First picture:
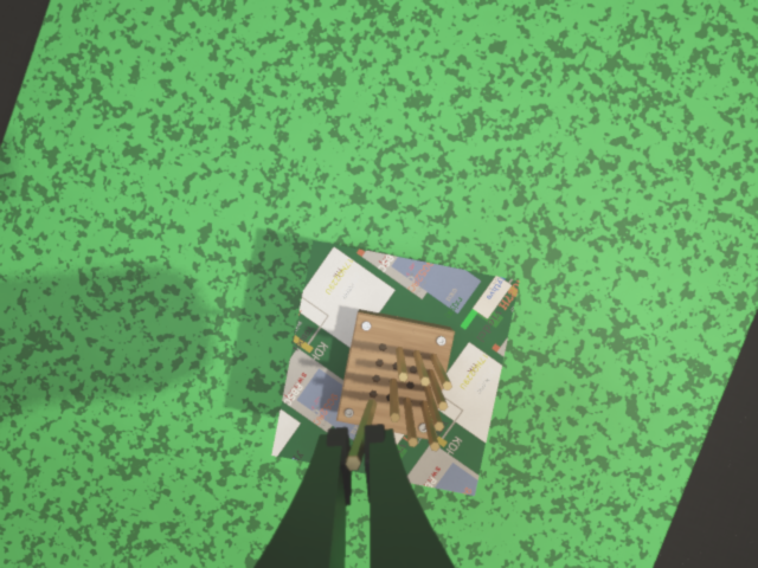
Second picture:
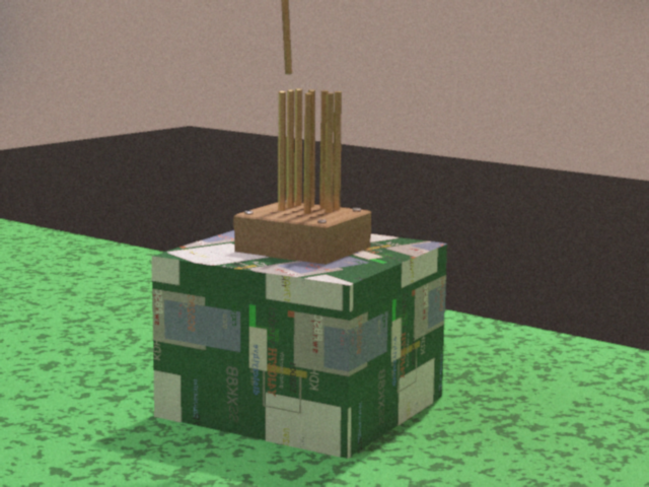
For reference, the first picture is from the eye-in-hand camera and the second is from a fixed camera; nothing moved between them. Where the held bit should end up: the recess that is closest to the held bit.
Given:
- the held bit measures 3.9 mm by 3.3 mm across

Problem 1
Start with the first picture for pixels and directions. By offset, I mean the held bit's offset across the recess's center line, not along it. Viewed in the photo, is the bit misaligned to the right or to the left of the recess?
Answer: Left
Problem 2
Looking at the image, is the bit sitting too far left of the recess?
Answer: Yes
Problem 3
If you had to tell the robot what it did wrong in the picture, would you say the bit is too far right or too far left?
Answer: I'd say it's too far left.
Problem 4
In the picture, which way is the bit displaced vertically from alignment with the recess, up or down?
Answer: Down
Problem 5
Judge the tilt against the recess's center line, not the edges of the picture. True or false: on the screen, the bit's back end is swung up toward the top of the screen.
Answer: True
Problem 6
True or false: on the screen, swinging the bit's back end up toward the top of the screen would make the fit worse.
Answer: True
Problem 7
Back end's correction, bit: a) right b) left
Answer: a
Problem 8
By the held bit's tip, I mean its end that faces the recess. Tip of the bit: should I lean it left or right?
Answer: Left.
